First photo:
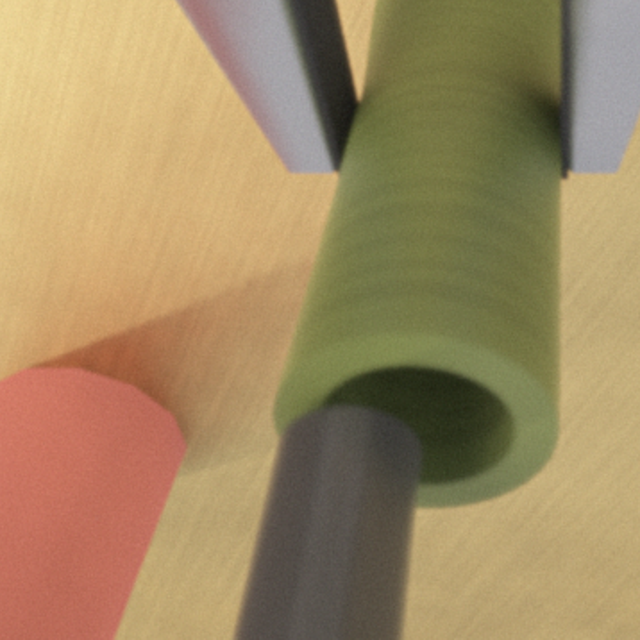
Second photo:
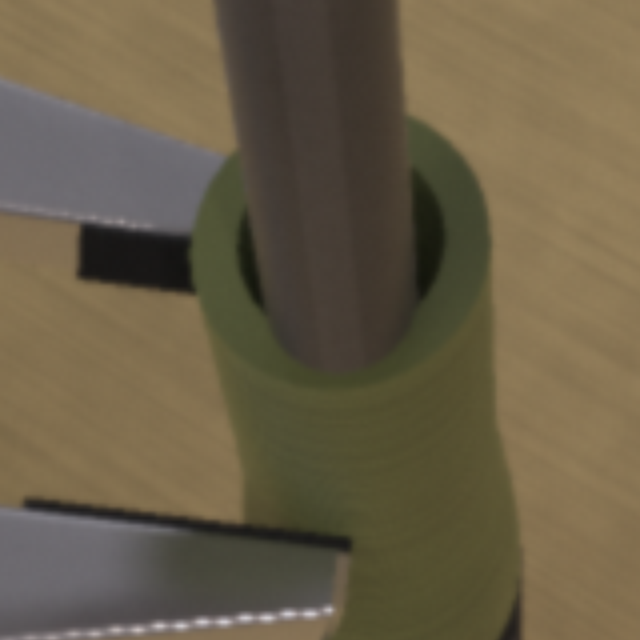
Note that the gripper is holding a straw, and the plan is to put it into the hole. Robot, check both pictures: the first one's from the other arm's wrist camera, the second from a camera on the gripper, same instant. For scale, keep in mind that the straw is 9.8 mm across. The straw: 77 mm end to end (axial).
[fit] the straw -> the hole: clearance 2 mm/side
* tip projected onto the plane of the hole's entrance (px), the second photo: (342, 307)
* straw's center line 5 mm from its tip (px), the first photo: (339, 517)
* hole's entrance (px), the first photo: (417, 428)
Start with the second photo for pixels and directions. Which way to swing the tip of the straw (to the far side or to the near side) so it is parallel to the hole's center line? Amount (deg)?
2° to the far side
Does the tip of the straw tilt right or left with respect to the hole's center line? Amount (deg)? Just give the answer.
1° left
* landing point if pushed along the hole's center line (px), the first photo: (353, 434)
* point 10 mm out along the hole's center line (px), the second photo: (331, 169)
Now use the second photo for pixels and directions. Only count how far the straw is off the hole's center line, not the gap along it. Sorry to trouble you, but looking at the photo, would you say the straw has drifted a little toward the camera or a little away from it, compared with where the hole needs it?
toward
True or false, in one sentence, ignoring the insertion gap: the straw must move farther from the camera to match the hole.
True, it must move farther from the camera.
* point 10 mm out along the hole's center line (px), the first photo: (397, 567)
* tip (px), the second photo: (341, 298)
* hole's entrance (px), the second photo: (341, 239)
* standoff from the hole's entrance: 1.3 mm
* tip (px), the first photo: (350, 450)
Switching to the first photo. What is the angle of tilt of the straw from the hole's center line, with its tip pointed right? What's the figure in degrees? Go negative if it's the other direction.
-2
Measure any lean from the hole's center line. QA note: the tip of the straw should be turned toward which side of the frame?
Right
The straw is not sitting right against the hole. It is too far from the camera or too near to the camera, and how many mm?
Too far from the camera, by 1.6 mm.
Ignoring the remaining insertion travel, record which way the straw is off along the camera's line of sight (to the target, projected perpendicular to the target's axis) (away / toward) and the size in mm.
Away, 1.6 mm
